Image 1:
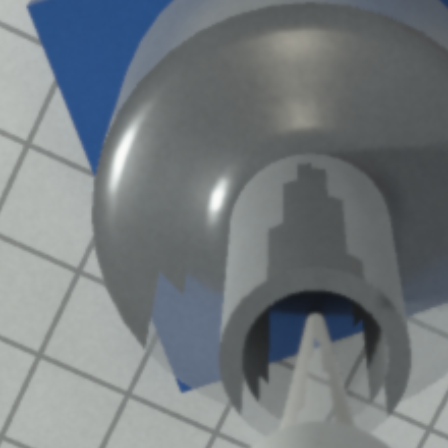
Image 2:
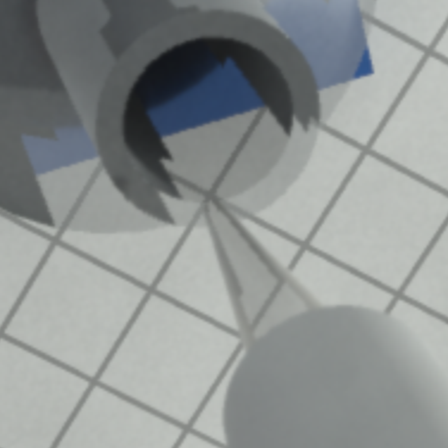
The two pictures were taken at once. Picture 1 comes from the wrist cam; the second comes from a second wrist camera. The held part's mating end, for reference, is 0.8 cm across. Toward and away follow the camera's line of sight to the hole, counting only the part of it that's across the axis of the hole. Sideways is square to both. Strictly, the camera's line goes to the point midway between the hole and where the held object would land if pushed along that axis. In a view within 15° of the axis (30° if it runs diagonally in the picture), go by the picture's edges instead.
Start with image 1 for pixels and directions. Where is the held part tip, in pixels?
(315, 322)
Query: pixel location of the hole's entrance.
(315, 359)
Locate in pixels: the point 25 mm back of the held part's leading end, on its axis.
(318, 428)
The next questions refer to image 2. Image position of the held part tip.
(213, 210)
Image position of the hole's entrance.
(207, 120)
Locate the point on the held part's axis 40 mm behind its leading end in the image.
(330, 405)
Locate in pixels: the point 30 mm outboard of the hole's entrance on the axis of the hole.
(285, 241)
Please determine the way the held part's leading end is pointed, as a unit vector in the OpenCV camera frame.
[-0.01, -0.38, 0.92]
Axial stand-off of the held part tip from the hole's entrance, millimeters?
5.7 mm
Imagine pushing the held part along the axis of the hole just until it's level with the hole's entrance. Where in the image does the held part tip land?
(201, 188)
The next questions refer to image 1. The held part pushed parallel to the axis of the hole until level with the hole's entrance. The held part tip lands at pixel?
(314, 301)
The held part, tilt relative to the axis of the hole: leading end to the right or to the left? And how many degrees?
0°
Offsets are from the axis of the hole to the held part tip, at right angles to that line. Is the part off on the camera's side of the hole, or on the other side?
the camera's side
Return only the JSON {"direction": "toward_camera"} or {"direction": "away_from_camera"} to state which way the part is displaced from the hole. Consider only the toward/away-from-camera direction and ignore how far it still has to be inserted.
{"direction": "toward_camera"}
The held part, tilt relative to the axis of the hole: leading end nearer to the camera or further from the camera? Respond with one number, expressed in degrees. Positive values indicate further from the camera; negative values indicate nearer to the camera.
0
